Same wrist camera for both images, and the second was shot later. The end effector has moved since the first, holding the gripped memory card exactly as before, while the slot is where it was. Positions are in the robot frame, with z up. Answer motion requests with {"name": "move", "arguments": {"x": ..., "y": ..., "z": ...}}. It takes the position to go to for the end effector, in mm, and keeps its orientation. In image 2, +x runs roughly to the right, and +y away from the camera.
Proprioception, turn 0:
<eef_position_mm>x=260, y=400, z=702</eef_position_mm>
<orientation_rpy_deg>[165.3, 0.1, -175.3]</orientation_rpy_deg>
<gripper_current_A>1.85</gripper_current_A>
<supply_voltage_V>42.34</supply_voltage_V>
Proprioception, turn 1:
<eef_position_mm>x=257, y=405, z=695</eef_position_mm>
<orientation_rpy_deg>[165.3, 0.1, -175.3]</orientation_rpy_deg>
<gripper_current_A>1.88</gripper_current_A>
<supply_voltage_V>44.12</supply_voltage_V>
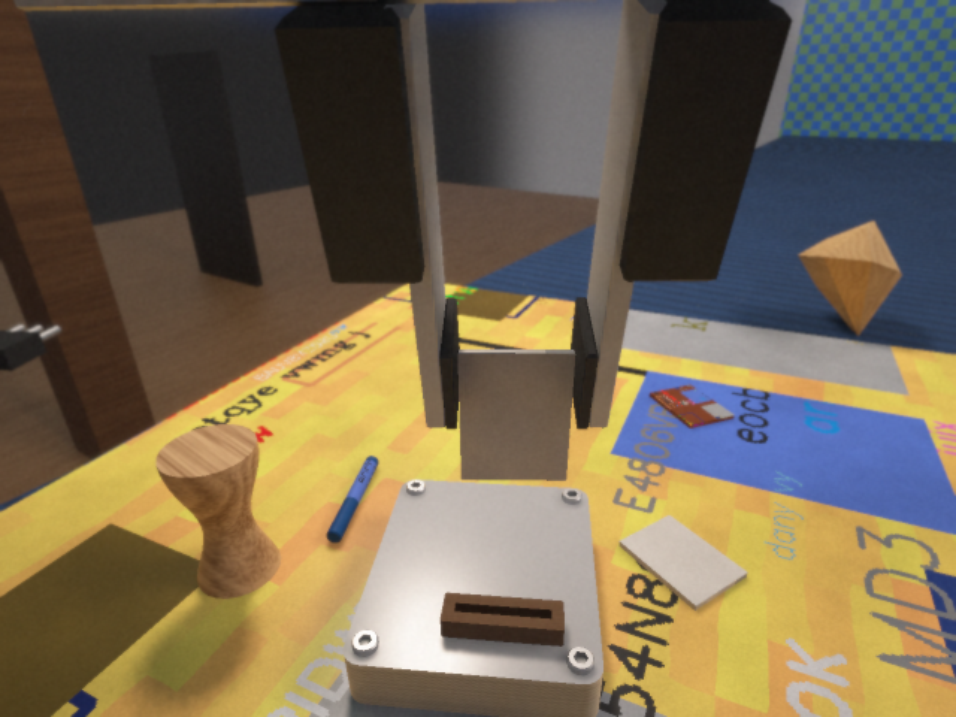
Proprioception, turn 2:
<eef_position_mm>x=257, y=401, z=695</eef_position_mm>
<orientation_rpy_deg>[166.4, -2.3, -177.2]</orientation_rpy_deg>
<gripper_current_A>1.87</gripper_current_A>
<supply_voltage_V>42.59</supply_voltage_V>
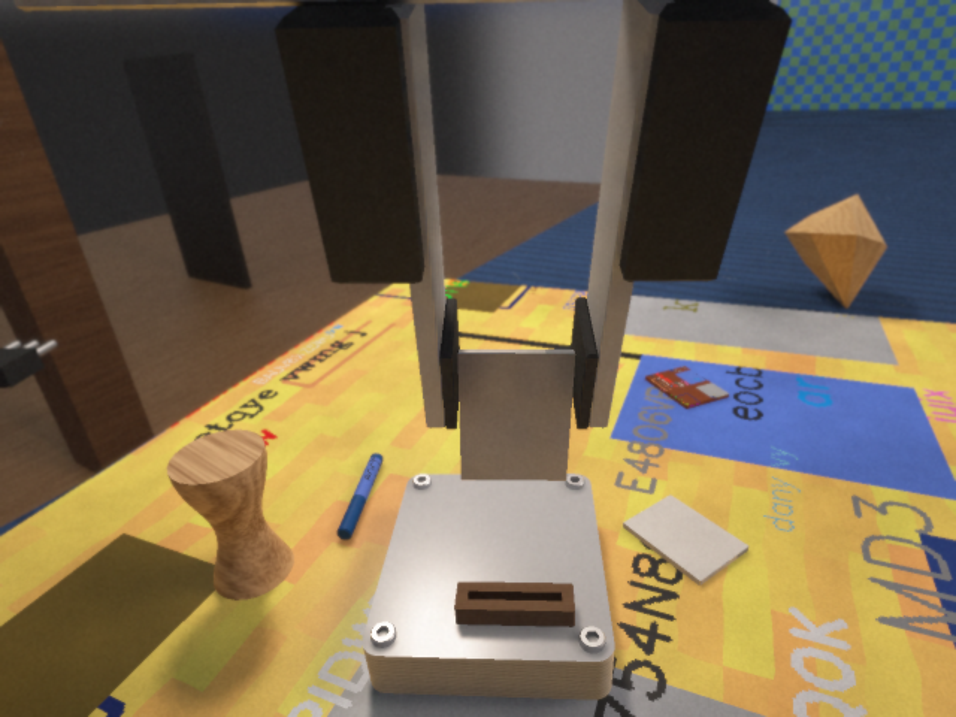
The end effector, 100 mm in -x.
{"name": "move", "arguments": {"x": 157, "y": 401, "z": 695}}
